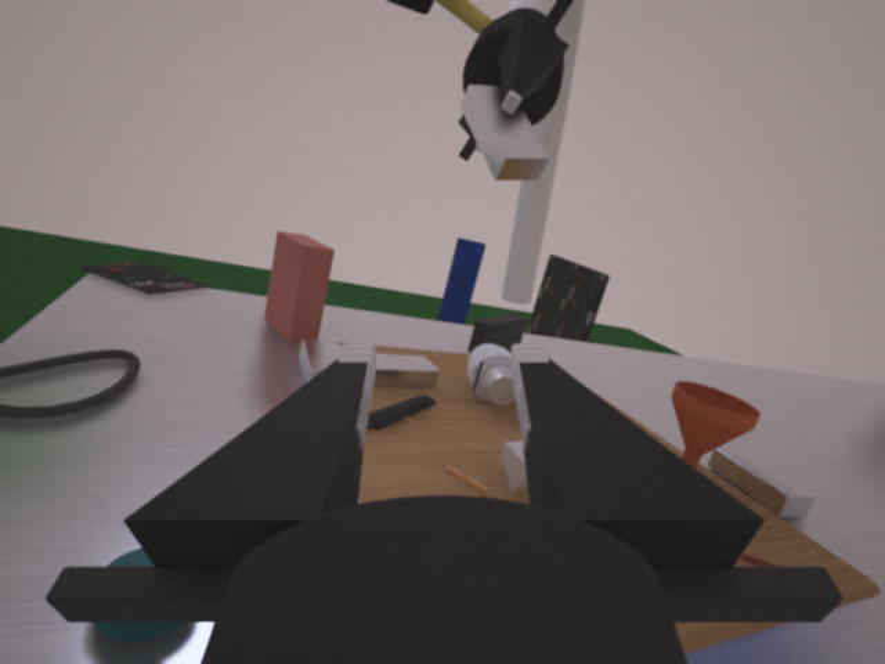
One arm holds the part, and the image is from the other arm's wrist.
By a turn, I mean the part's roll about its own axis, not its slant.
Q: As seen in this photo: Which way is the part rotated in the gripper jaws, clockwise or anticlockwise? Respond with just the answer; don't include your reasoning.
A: Anticlockwise
